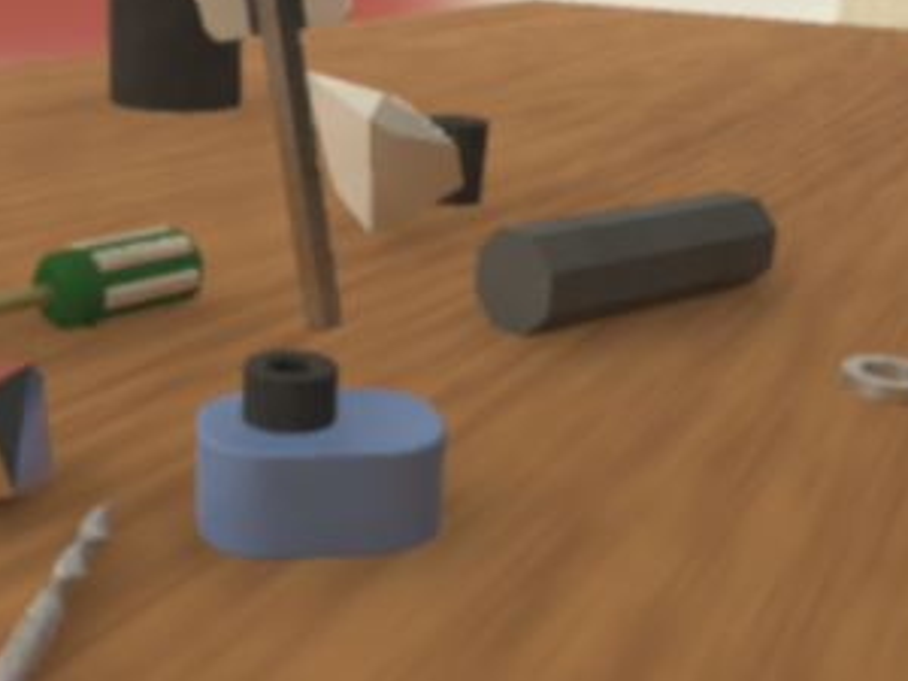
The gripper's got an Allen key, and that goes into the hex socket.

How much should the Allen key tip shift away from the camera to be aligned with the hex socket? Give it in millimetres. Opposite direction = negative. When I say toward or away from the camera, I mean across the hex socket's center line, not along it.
0.0

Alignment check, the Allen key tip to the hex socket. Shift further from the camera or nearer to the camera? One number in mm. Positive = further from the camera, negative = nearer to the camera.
0.0

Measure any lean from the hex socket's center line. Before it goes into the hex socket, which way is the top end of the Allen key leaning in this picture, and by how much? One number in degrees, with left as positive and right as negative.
10°

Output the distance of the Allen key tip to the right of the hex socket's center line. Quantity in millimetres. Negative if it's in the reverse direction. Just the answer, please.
5.9

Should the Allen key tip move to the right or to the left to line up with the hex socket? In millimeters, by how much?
Left, 5.9 mm

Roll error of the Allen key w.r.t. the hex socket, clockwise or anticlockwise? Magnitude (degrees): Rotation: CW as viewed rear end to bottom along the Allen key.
Can't tell exactly from this view: probably between 29° clockwise and 5° anticlockwise. A closer look or another angle would help.

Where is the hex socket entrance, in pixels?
(290,364)

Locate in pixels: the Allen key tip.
(325,325)

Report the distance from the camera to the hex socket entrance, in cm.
24.0 cm

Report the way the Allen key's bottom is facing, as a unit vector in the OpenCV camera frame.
[0.13, 0.93, 0.35]

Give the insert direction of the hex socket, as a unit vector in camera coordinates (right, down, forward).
[-0.04, 0.94, 0.33]

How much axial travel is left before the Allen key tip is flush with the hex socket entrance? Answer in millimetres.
7.4 mm

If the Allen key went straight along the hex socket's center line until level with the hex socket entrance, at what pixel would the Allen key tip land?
(324,365)
